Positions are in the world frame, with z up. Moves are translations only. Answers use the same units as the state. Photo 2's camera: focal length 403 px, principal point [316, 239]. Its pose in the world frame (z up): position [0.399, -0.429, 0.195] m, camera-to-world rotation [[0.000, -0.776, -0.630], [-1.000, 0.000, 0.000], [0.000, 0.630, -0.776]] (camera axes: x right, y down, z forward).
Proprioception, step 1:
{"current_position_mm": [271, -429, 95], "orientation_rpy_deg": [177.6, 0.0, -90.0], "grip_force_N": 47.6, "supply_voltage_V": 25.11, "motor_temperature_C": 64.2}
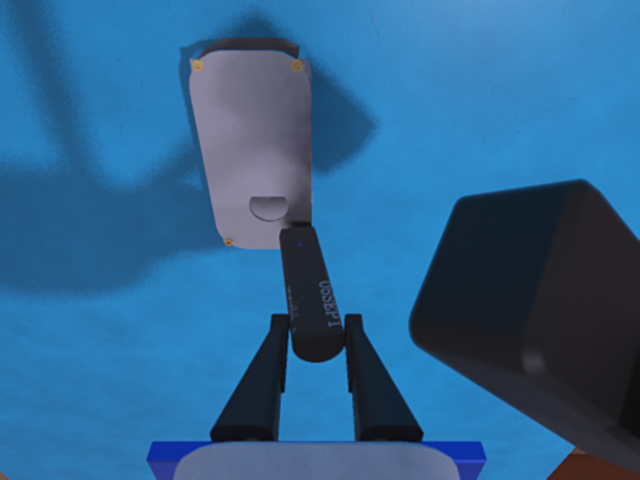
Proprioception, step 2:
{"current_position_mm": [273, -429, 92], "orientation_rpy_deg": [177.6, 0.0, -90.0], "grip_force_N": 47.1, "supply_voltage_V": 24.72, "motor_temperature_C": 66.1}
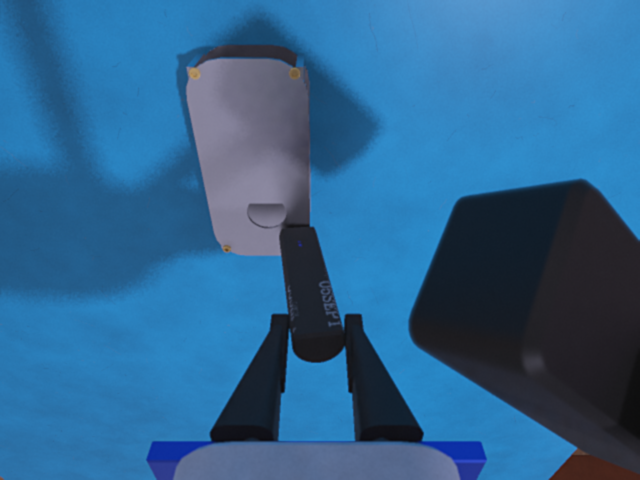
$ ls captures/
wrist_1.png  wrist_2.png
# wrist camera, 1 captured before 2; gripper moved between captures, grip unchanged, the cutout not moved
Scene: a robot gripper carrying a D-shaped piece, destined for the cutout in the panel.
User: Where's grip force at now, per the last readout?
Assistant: 47.1 N
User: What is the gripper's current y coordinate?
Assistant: -429 mm
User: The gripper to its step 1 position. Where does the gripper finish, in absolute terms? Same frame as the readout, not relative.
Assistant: [271, -429, 95]
